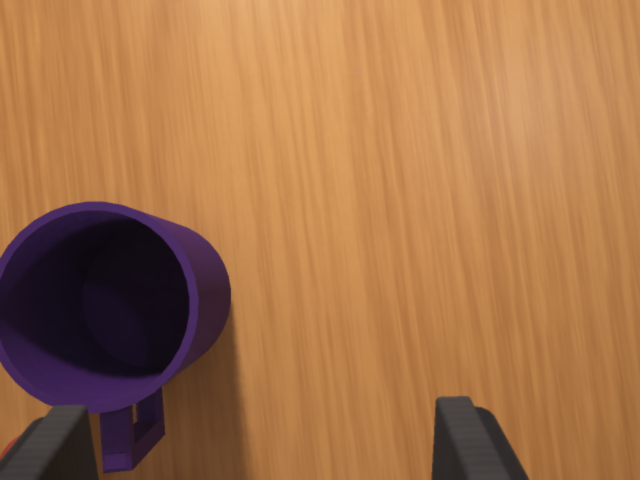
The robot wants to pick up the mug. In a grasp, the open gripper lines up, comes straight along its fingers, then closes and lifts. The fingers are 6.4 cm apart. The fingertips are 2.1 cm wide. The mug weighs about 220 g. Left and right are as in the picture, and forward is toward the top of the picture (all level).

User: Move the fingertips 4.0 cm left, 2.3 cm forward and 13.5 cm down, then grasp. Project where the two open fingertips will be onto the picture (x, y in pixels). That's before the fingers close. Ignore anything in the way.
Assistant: (131, 299) and (275, 296)

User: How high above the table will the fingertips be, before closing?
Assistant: 5.5 cm

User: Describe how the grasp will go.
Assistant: It's held firmly, and lifts cleanly.
